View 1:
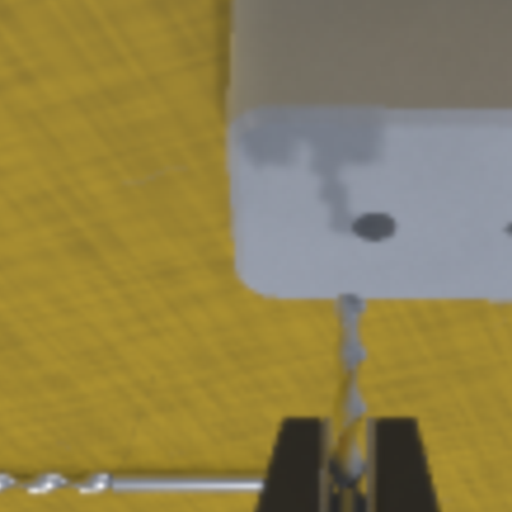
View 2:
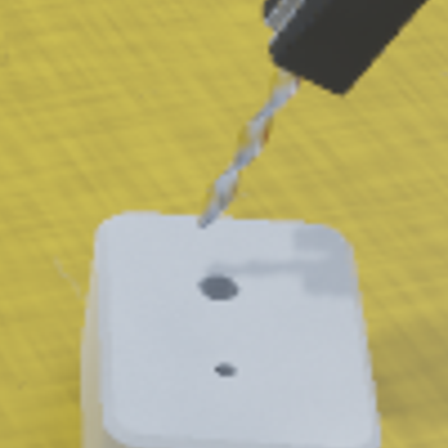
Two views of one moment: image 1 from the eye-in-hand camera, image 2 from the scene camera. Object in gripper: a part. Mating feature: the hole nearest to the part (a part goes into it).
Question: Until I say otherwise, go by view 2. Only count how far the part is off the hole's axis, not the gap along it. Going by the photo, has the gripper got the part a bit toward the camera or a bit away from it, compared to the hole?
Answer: A bit away from the camera, 2.1 mm.
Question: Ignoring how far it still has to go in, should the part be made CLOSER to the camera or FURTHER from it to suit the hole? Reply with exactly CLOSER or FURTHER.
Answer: CLOSER
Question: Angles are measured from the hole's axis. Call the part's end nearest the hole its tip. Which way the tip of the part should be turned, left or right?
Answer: It should be turned to the right.
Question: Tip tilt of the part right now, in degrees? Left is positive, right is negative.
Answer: +18°
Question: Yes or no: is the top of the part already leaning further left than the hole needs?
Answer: no
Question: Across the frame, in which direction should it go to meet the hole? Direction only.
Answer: right
